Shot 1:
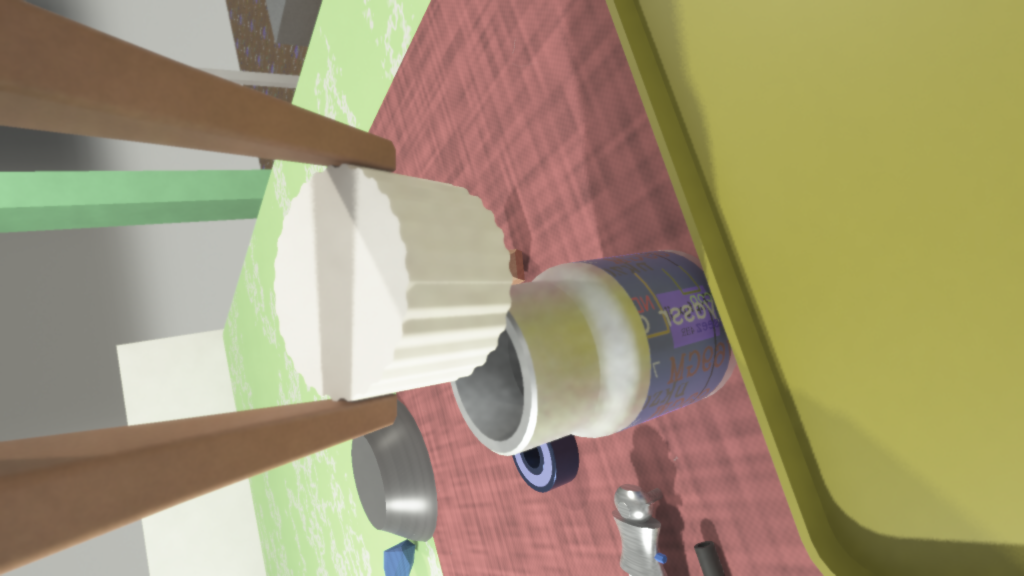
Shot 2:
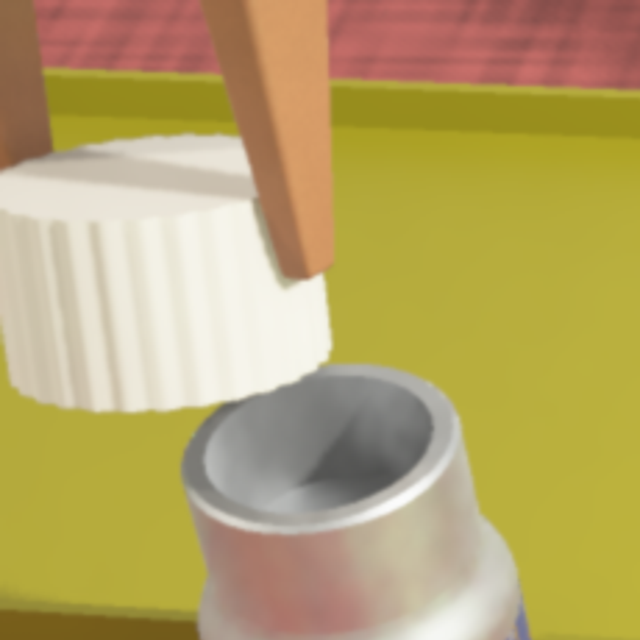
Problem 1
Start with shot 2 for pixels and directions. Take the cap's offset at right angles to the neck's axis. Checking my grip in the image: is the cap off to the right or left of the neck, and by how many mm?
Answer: Left, 17.2 mm

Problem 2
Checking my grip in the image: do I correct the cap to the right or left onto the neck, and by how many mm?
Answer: Right, 17.2 mm

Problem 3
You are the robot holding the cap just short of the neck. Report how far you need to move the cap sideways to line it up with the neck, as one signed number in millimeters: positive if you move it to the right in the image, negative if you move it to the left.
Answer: +17.2 mm

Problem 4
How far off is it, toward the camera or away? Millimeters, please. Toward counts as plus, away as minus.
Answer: -15.3 mm

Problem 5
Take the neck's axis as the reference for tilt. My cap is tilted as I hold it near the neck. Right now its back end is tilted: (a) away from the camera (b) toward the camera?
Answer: a

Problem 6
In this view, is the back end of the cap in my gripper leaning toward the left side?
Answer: No

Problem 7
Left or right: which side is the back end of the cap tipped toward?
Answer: Right

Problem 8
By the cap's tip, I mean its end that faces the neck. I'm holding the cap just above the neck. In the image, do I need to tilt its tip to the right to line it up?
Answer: Yes
